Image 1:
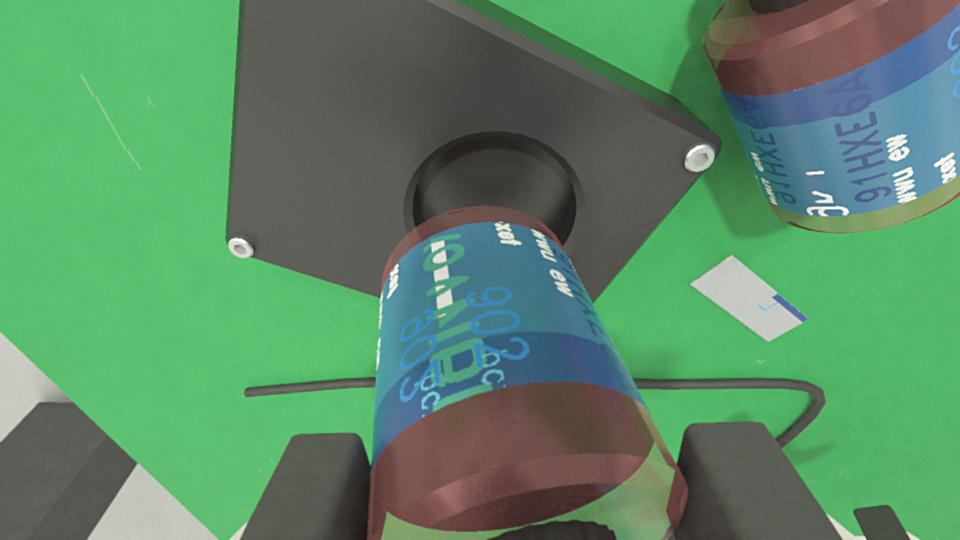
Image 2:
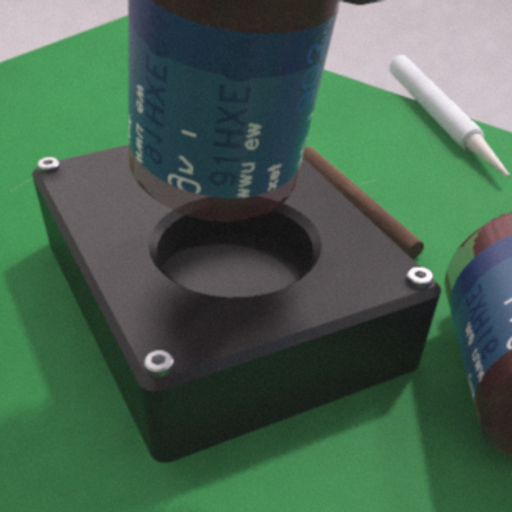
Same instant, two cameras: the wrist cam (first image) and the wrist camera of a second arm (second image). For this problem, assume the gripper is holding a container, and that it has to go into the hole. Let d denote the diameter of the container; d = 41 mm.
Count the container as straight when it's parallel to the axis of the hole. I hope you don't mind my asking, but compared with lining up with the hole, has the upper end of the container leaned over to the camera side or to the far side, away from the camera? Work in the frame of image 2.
Camera side

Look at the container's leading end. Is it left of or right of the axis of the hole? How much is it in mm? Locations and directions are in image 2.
left, 5 mm

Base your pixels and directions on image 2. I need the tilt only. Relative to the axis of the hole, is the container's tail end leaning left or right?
right
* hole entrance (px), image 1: (493, 220)
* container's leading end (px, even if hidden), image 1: (475, 281)
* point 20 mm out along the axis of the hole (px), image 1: (494, 269)
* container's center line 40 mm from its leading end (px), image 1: (512, 451)
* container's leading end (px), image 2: (213, 171)
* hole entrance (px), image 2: (235, 241)
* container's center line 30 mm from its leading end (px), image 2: (228, 47)
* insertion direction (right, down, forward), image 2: [0.00, 0.66, 0.75]
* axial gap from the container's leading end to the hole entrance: 20 mm
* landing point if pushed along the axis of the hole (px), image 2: (215, 241)
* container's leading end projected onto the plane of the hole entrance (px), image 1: (478, 231)

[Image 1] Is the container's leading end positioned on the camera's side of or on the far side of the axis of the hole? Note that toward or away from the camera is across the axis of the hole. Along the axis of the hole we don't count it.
far side

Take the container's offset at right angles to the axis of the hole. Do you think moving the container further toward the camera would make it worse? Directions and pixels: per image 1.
No
